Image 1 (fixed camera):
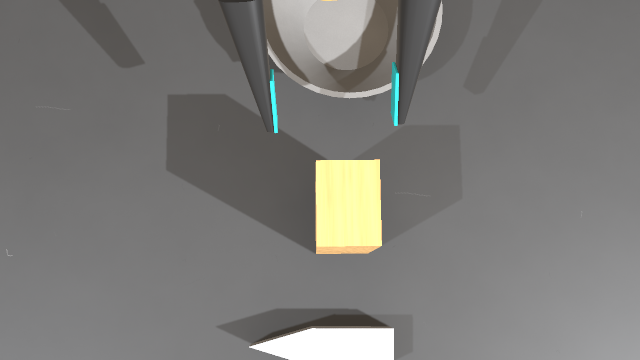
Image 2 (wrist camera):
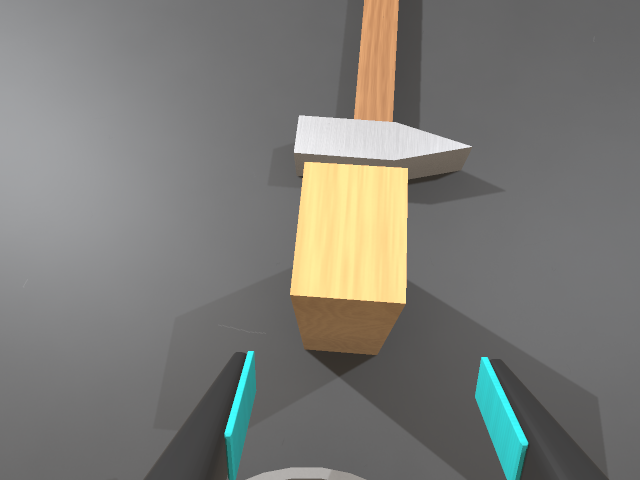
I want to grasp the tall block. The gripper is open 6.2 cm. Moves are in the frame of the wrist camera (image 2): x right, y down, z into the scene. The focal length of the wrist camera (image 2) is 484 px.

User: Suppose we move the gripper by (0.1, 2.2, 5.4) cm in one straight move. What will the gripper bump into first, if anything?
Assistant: Nothing

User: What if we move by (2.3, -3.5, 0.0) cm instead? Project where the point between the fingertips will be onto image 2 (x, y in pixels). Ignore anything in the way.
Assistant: (446, 249)

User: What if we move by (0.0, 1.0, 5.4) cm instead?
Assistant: (352, 361)
